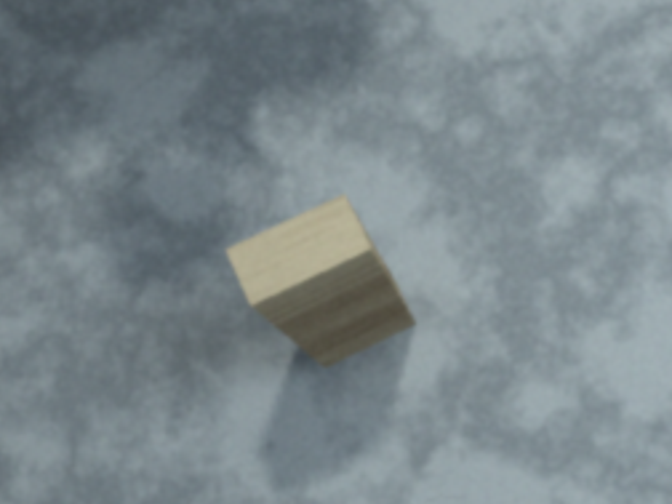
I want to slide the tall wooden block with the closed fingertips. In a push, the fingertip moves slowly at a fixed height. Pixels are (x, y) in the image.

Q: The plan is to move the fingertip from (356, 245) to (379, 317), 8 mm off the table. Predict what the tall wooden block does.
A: It slides, and turns clockwise by about 35° (seen from above).
